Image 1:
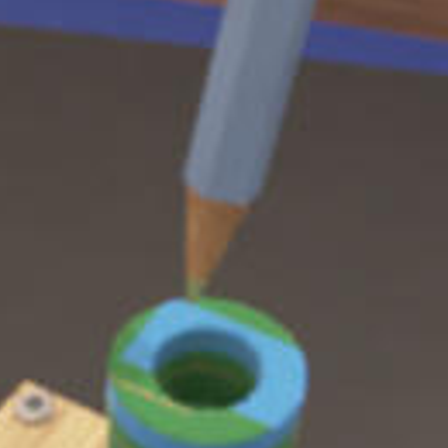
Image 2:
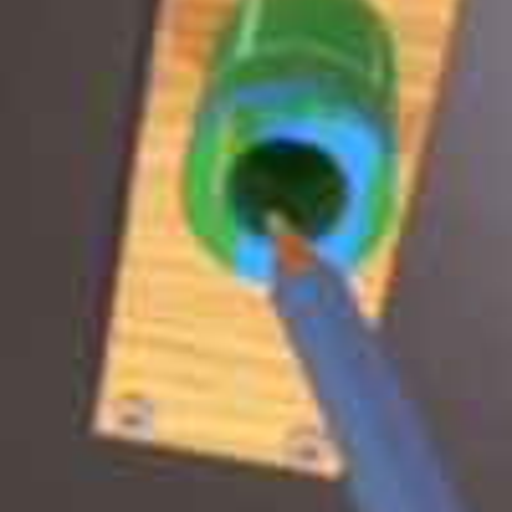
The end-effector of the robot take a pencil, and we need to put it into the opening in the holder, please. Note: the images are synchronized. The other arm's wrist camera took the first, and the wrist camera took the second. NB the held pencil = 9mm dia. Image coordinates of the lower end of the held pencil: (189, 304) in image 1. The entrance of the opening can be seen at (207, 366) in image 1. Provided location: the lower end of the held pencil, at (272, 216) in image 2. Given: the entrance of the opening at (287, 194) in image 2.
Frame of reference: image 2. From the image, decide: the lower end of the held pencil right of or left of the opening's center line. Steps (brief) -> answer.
Leading end at (272, 216), opening at (287, 194)
Gap along the axis ≈ 11.1 mm
Pushed straight in, it lands at (277, 173)
Its miss has a component of 12.0 px left
Scale that way ≈ 8.89 px/mm
Offset = 12.0 / 8.89 = 1.3 mm
Answer: Left
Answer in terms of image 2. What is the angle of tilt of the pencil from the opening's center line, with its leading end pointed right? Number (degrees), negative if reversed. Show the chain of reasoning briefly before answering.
Leading end at (272, 216)
30 mm back along its center line: (346, 373)
If it were straight, that would be at (254, 354)
The difference has a component of 93.8 px right
At about 10.63 px/mm, that's 93.8 / 10.63 = 8.8 mm
Its rear end leans asin(8.8 / 30) = 17° that way, so its leading end points left
Answer: -17
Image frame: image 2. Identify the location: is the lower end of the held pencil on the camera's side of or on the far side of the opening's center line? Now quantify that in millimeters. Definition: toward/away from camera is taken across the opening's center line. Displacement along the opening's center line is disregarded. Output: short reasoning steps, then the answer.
Image 2: leading end at (272, 216), opening at (287, 194)
Image 1: leading end at (189, 304), opening at (207, 366)
Let g be the gap along the axis, d the offset away from image 2's camera, and s the offset to the right in image 2
s ≈ -1.4 mm
In image 2 it looks 2.5 mm out along the axis: 0.43 g + 0.9 d + 0.01 s = 2.5
In image 1 it looks 7.2 mm out along the axis: 0.67 g - 0.25 d + 0.7 s = 7.2
Solving: g = 11.2 mm, d = -2.6 mm
Answer: 2.6 mm to the camera's side
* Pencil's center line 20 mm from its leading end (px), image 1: (230, 154)
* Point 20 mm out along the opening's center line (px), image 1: (218, 250)
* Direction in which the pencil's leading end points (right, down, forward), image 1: [-0.16, 0.81, 0.56]
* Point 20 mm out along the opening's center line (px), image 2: (277, 275)
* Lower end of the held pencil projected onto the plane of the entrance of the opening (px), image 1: (184, 366)
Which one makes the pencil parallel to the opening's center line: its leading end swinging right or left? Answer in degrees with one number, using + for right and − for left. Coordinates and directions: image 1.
9
